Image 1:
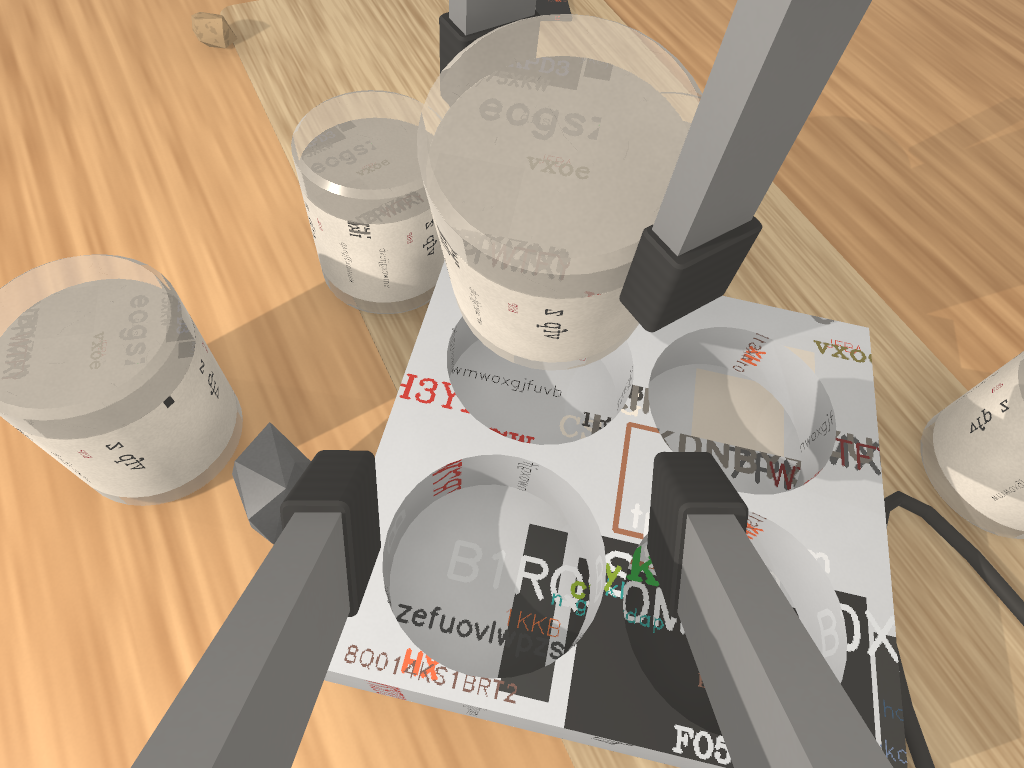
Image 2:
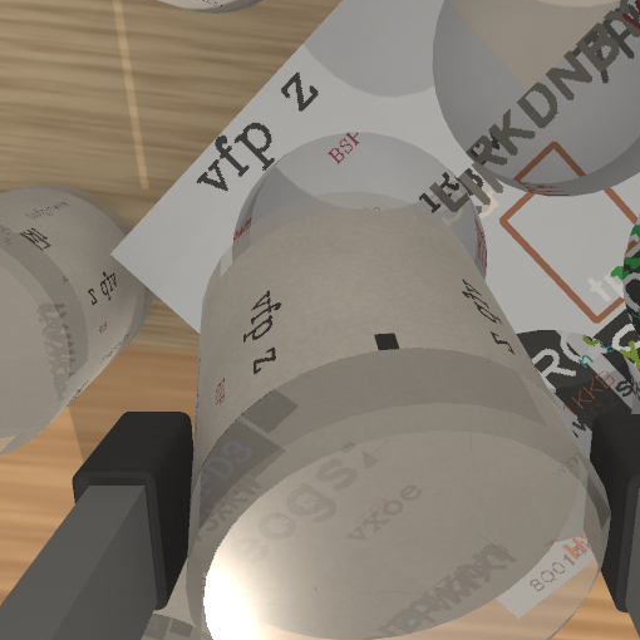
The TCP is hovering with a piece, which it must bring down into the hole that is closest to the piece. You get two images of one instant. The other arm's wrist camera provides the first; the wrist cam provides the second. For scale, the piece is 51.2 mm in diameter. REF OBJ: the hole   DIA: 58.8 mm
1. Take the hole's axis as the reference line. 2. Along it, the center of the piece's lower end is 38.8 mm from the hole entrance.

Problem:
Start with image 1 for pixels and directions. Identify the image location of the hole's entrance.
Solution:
(540, 359)
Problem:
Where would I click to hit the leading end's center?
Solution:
(551, 278)
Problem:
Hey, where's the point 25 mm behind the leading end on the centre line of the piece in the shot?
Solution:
(556, 233)
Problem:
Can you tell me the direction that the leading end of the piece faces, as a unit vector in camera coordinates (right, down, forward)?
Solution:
[0.02, 0.24, 0.97]
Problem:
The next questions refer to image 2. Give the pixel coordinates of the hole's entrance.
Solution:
(359, 263)
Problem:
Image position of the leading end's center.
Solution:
(344, 319)
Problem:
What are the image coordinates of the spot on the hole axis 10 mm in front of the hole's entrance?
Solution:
(357, 274)
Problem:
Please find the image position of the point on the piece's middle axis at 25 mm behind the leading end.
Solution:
(364, 400)
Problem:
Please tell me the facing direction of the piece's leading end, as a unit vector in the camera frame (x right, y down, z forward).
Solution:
[-0.18, -0.53, 0.83]
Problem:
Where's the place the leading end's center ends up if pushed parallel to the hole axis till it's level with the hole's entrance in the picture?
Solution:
(354, 269)
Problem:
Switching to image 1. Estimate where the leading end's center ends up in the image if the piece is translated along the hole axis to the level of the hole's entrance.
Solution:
(535, 358)
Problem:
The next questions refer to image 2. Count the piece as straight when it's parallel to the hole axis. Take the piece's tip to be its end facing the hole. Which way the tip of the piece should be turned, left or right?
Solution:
It should be turned to the right.
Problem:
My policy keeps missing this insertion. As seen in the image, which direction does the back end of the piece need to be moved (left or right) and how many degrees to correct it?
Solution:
Left, 10 degrees
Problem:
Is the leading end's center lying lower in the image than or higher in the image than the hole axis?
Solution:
lower
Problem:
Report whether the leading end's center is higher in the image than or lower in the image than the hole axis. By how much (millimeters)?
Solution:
lower, 1 mm
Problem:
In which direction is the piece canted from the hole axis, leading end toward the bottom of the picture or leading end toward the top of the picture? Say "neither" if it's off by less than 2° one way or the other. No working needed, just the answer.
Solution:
up
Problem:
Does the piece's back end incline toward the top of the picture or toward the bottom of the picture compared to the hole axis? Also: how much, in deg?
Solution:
down, 14°
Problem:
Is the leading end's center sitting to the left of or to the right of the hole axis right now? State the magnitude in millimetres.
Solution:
left, 1 mm
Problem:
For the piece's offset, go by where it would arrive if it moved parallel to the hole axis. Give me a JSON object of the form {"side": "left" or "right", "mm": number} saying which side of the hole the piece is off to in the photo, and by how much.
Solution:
{"side": "left", "mm": 1}
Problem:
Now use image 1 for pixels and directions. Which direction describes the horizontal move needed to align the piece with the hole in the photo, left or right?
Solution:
Right
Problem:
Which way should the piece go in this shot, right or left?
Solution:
It should go right.
